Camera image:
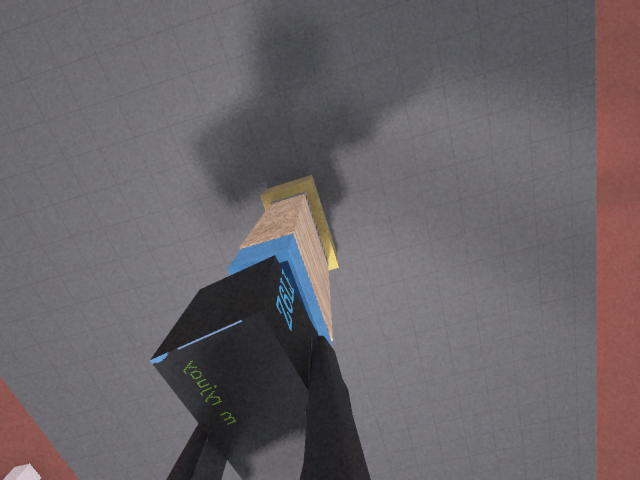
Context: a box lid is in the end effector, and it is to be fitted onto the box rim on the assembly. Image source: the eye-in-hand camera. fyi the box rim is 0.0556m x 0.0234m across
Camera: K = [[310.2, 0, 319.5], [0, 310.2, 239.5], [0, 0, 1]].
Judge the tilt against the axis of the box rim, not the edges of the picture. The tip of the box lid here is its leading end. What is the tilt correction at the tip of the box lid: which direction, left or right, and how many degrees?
Right, 3°

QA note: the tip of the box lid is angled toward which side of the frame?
Left

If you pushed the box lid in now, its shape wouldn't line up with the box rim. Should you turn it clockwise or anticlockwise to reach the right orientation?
Turn it clockwise.

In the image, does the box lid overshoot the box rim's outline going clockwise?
No.

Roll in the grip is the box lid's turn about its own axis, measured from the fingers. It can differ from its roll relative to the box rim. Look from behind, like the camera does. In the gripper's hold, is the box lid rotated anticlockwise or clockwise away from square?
It's rotated clockwise by 6 degrees.

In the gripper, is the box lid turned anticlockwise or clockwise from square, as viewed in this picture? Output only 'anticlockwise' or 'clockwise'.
clockwise

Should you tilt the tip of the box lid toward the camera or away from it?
toward

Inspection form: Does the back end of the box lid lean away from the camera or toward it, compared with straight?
The back end leans 2° toward the camera.

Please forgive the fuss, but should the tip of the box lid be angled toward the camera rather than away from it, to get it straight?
Yes
